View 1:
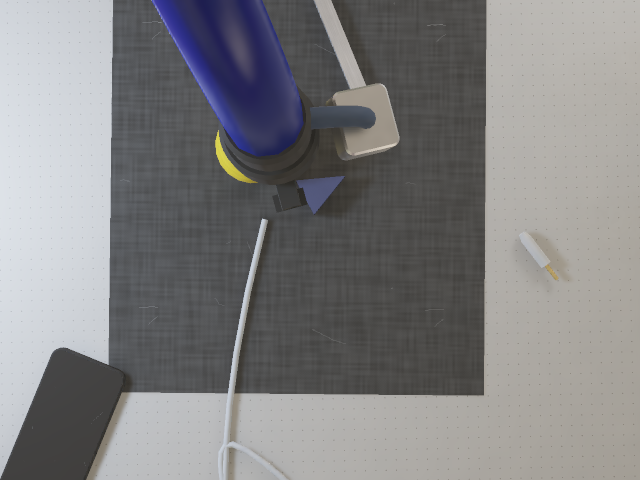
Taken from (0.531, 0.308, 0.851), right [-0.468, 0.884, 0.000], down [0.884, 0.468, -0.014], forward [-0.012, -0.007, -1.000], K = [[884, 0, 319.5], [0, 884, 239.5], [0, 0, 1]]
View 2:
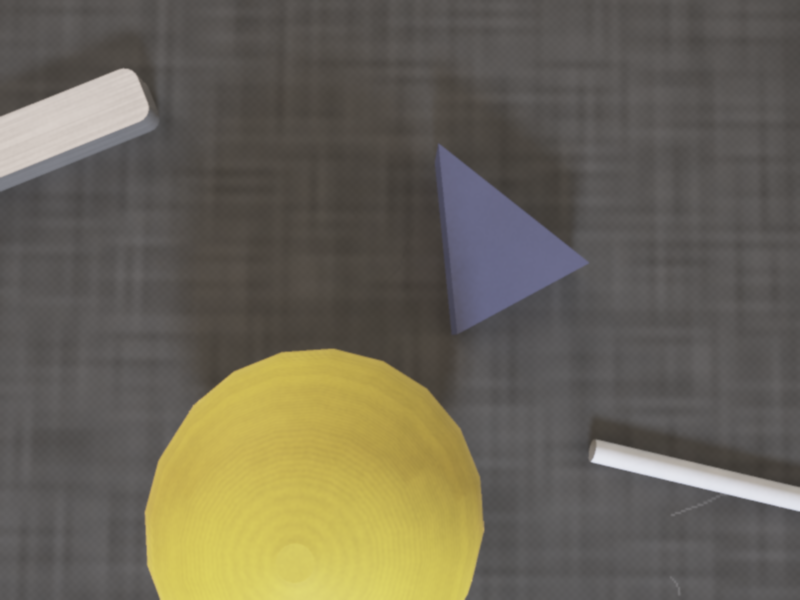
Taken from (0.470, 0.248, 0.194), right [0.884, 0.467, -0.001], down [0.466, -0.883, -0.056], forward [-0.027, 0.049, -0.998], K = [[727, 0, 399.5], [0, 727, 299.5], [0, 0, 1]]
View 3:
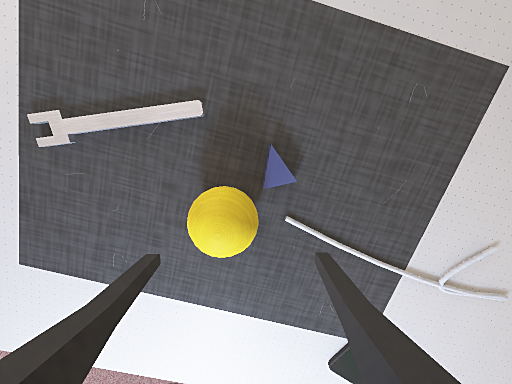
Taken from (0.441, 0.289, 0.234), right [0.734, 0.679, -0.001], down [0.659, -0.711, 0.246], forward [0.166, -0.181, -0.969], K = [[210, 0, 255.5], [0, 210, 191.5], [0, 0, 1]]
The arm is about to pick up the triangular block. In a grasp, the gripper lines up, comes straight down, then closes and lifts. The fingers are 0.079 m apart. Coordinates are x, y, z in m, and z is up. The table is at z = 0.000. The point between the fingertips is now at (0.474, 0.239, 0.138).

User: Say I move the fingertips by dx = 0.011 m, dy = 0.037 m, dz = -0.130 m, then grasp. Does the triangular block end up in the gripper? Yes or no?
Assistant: Yes
